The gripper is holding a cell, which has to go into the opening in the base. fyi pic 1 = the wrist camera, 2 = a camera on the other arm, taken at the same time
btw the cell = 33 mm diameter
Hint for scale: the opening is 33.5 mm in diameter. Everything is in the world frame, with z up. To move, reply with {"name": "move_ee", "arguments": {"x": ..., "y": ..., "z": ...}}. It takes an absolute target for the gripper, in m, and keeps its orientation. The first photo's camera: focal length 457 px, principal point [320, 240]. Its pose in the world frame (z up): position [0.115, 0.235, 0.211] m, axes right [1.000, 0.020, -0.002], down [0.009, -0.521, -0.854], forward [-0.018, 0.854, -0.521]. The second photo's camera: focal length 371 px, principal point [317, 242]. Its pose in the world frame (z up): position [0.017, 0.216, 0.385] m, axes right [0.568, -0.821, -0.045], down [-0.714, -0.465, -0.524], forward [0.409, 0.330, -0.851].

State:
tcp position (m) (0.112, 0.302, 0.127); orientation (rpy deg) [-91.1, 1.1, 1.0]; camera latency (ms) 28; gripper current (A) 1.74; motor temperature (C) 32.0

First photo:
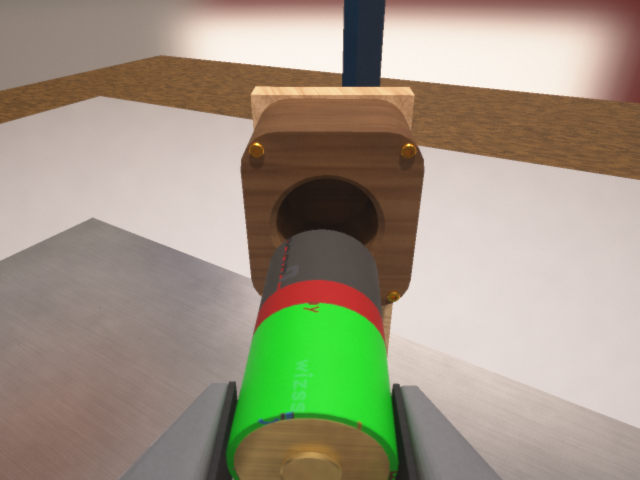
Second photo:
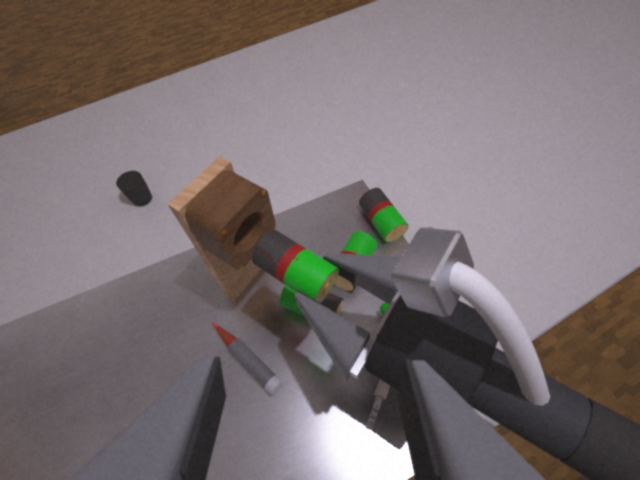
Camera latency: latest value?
28 ms

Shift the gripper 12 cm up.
{"name": "move_ee", "arguments": {"x": 0.112, "y": 0.302, "z": 0.247}}

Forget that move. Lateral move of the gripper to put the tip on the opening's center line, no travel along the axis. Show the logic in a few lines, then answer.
Now at (0.112, 0.302, 0.127)
Move by (0.001, 0.000, 0.007)
x: 0.112 + 0.001 = 0.113
y: 0.302 + 0.000 = 0.302
z: 0.127 + 0.007 = 0.134
Answer: {"name": "move_ee", "arguments": {"x": 0.113, "y": 0.302, "z": 0.134}}
